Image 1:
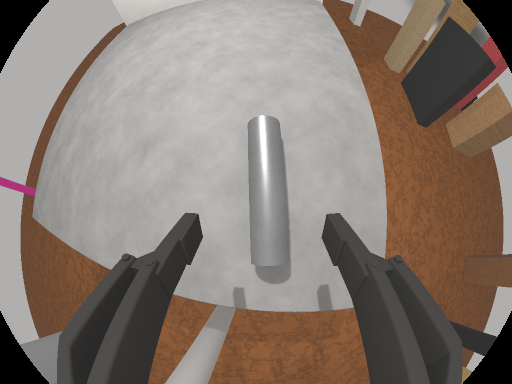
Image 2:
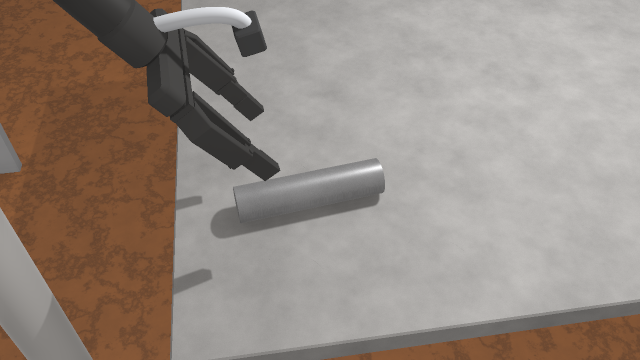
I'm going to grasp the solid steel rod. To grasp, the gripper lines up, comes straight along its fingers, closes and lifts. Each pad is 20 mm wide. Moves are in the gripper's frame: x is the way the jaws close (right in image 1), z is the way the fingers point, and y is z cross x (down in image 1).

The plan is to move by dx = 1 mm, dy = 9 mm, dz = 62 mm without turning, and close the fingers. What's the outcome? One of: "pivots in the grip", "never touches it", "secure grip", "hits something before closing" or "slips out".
slips out

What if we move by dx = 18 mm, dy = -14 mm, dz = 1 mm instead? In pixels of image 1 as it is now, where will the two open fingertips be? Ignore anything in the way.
(225, 207) and (351, 206)

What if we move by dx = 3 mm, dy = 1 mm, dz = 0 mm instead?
(205, 226) and (327, 227)
